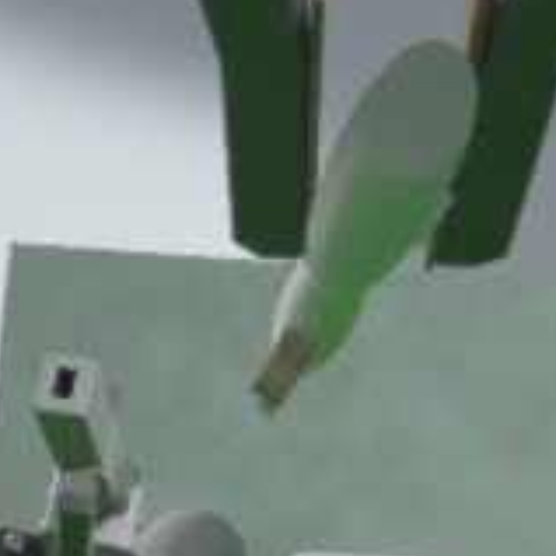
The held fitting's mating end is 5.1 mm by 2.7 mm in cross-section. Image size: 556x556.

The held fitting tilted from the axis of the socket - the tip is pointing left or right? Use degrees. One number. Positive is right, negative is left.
-7
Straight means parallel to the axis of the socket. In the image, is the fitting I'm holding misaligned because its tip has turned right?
No
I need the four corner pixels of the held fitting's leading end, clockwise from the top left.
(273, 379), (289, 390), (271, 420), (255, 409)
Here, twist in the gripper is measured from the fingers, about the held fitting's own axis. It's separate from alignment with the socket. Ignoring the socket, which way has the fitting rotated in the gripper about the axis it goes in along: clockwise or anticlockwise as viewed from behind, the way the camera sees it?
clockwise
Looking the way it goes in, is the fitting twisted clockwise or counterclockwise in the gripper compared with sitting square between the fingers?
It's twisted clockwise in the gripper.
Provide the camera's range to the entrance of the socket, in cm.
13.7 cm
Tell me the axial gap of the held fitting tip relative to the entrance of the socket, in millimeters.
4.3 mm
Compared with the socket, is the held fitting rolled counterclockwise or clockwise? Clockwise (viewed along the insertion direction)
Clockwise
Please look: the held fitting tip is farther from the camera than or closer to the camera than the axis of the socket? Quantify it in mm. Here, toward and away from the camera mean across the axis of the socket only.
Closer, 12.3 mm
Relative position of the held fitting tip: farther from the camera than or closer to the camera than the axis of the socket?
Closer
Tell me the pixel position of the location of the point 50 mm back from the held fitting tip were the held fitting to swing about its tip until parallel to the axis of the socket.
(265, 6)
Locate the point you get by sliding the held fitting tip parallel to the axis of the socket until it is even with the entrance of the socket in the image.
(272, 419)
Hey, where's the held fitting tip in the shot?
(272, 399)
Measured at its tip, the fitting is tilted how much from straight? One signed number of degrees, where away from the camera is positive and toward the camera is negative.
+21°
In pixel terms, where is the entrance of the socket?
(64, 383)
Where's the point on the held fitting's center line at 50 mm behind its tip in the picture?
(381, 188)
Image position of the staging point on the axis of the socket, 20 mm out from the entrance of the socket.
(24, 273)
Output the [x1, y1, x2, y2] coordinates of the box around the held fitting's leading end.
[255, 379, 289, 420]
